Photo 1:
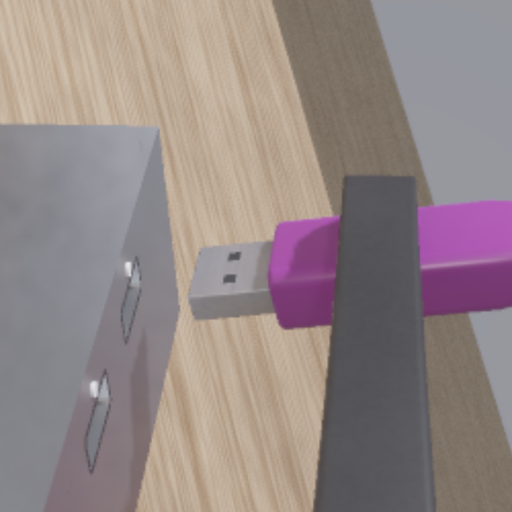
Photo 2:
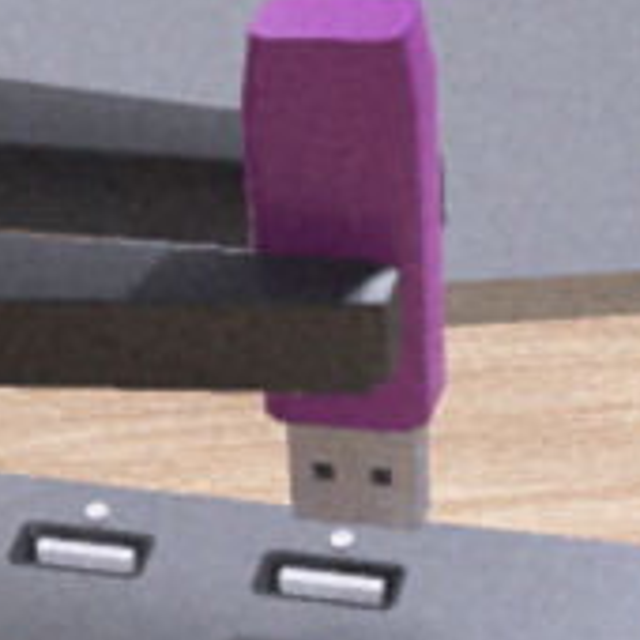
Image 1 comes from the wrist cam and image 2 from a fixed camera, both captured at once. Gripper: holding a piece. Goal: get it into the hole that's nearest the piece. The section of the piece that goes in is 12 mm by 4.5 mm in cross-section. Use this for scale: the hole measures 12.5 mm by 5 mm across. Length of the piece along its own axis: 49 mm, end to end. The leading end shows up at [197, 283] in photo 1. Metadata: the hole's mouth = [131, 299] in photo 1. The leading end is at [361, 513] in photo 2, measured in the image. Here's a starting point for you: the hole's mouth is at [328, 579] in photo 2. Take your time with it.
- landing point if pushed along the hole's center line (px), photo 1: [135, 282]
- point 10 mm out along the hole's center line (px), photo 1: [201, 300]
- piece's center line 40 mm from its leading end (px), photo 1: [474, 256]
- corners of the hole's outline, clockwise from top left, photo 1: [136, 259], [140, 286], [125, 341], [121, 313]
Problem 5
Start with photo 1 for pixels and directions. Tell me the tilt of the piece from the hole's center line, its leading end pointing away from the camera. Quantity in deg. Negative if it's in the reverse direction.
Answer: 7
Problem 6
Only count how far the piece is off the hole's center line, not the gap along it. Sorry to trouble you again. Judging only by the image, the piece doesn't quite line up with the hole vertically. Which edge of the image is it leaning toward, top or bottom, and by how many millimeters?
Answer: Top, 2.4 mm
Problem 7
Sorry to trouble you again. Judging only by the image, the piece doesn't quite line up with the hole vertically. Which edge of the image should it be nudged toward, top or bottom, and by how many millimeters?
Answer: Bottom, 2.4 mm
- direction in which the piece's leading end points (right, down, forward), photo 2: [0.15, 0.83, 0.55]
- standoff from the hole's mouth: 8.9 mm
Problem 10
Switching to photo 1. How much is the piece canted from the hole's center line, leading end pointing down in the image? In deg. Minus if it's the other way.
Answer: 6
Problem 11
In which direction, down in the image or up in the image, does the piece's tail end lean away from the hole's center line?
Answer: up
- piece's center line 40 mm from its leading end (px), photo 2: [339, 115]
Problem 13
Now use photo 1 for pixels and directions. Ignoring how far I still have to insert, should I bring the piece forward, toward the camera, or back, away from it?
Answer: I should bring it forward.
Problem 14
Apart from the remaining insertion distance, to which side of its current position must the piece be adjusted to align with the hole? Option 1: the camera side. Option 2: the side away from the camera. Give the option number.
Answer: 1
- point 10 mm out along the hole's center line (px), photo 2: [321, 501]
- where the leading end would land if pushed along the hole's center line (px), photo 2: [366, 582]
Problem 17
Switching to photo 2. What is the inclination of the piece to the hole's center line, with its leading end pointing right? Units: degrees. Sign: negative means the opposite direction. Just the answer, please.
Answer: -1
